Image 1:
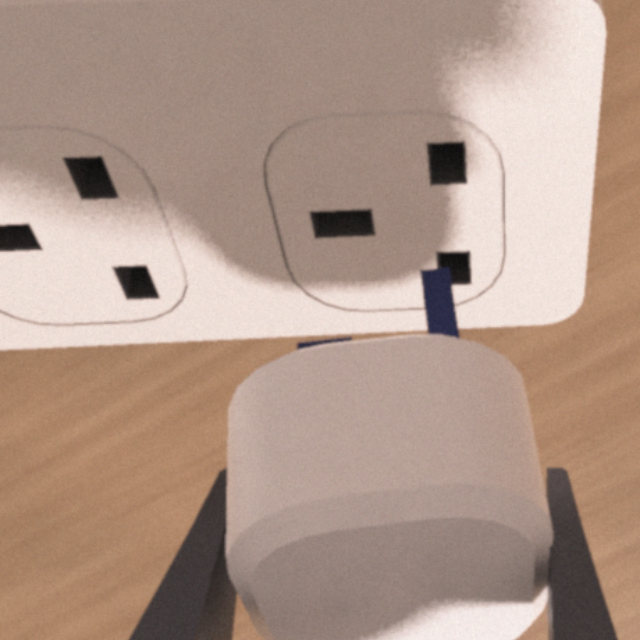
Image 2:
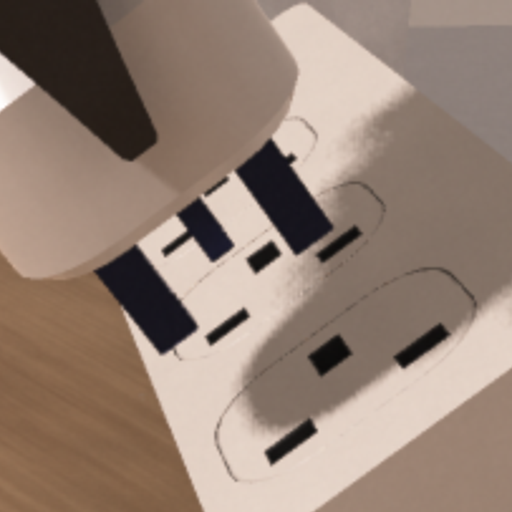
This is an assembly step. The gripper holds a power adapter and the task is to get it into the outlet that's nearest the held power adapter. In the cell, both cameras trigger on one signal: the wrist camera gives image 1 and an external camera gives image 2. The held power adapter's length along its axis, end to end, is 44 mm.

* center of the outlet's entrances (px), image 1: (390,221)
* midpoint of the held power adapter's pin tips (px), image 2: (230,264)

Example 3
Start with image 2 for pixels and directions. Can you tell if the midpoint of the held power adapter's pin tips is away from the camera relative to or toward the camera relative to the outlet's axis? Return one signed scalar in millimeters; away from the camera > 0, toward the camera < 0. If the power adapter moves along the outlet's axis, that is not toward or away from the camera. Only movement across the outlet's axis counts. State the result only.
2.4
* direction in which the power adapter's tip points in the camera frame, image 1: [-0.14, -0.82, 0.56]
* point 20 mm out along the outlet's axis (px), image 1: (390,317)
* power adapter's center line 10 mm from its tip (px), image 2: (188,208)
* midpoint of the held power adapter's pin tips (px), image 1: (376,340)

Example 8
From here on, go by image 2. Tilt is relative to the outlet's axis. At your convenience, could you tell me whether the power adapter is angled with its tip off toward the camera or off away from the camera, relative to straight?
Away

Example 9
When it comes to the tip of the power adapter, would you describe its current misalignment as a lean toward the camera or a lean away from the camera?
Away
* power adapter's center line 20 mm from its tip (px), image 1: (386,450)

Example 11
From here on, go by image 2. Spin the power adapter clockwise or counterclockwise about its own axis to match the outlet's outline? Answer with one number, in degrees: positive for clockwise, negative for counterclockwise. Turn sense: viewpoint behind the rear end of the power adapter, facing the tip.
0.0
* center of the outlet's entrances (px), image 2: (341,371)
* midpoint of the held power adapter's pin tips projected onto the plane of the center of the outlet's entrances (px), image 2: (316,381)
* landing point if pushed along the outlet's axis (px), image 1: (378,239)
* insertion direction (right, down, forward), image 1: [-0.06, -0.82, 0.56]
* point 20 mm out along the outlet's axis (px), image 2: (260,260)

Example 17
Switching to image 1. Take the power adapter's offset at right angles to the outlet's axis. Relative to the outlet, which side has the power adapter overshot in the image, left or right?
Left

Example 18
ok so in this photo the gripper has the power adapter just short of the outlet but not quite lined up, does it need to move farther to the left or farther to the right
farther to the right

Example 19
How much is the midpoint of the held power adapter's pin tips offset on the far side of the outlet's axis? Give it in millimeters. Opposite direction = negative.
3.8

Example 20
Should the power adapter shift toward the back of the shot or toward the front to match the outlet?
Toward the front
